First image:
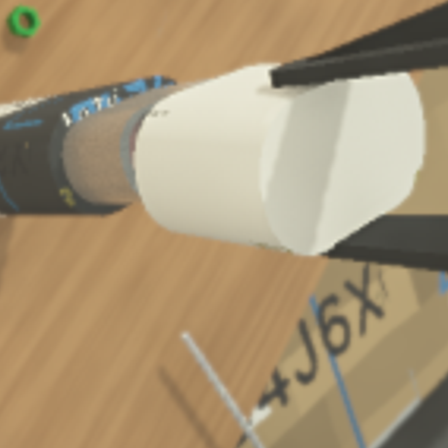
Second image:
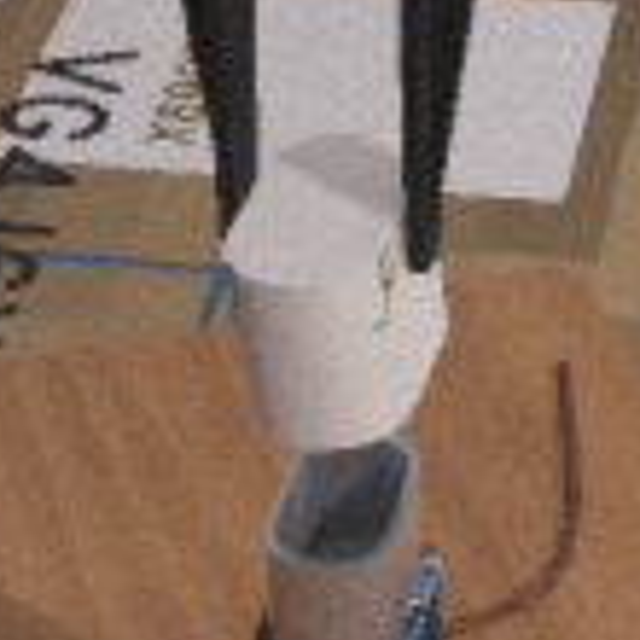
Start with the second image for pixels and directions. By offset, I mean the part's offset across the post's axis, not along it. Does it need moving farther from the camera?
No.

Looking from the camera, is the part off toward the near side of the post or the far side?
Far side

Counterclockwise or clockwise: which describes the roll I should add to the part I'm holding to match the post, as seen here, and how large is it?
Counterclockwise, 2.2°.

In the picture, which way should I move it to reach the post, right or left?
left

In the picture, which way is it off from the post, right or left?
right

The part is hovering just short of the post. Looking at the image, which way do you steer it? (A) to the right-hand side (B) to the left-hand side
B

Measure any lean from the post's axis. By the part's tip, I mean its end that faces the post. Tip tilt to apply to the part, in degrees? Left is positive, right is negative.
+6.1°

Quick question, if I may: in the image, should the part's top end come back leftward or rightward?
It should come back 6.1° rightward.

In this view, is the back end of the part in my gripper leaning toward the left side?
Yes
